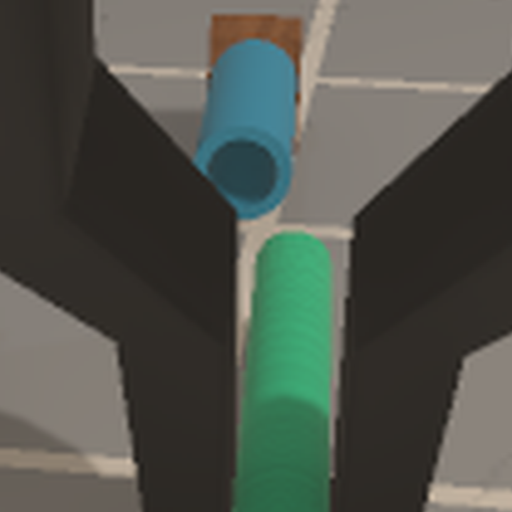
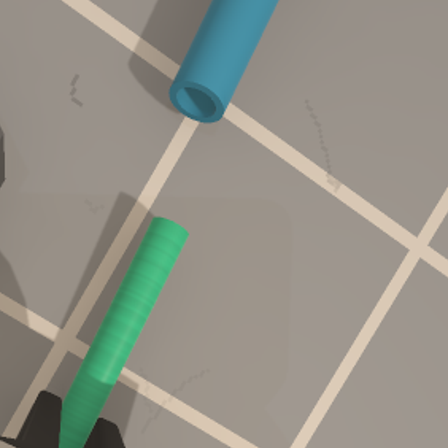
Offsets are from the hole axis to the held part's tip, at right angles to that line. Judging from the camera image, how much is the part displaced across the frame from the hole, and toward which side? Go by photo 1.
5.7 mm toward the right

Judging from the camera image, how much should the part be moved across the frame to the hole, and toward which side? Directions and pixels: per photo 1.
5.7 mm toward the left

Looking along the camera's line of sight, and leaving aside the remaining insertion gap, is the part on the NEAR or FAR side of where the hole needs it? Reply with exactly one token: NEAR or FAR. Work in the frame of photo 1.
FAR

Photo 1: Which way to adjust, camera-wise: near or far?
Near.

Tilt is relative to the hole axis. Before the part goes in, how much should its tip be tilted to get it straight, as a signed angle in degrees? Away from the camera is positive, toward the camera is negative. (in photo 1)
+2°

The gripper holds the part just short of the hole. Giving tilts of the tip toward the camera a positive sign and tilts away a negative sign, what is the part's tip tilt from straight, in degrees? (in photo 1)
+2°

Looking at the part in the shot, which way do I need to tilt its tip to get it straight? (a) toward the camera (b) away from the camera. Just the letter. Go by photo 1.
b
